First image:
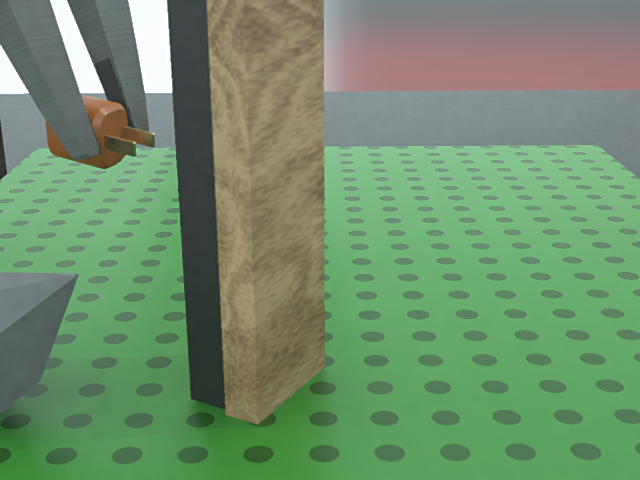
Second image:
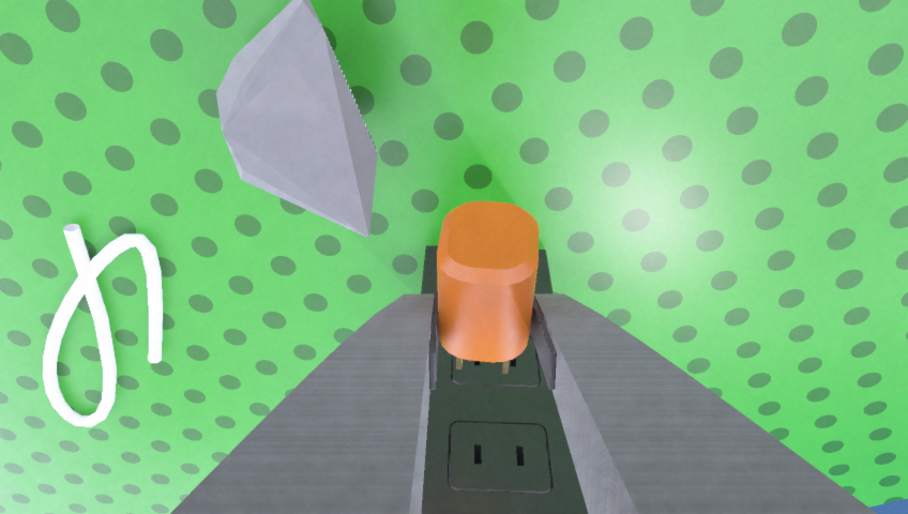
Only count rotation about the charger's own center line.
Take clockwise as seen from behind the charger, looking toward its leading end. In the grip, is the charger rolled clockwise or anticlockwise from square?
Clockwise
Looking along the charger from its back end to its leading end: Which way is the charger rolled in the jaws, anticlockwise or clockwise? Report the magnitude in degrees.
Clockwise, 7°
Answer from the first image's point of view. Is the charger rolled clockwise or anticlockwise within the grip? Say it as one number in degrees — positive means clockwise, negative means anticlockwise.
-7
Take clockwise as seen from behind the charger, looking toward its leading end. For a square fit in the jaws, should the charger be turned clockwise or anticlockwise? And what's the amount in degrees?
Anticlockwise, 7°
